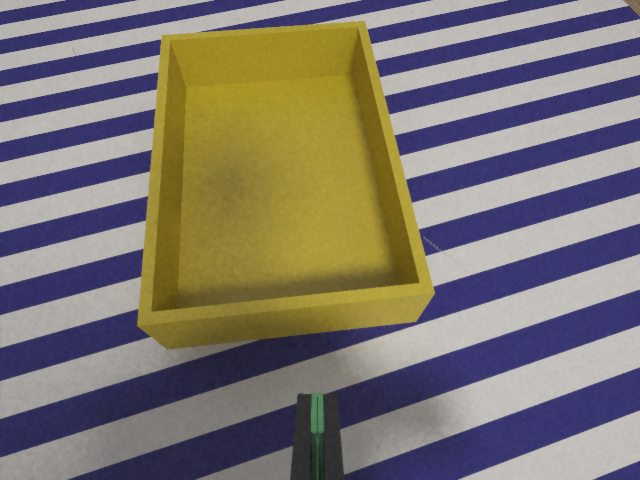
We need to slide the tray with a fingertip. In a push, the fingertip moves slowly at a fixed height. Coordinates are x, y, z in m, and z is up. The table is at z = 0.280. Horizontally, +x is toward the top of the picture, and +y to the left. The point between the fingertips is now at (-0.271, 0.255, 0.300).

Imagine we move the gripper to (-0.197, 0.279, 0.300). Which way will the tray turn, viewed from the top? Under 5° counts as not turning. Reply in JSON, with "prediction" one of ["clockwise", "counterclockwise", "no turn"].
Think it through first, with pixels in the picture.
The push goes from (317, 419) to (254, 208).
In the picture, it goes mostly up.
The center of mass is at (278, 173). Projected to the push's height, it's at (276, 158).
The push's line passes left of the center of mass.
Pushing up, left of the center of mass, turns it clockwise.
Answer: {"prediction": "clockwise"}

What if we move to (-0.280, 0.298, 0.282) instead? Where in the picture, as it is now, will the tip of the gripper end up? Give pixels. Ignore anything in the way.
(185, 453)

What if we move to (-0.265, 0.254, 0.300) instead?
(321, 397)
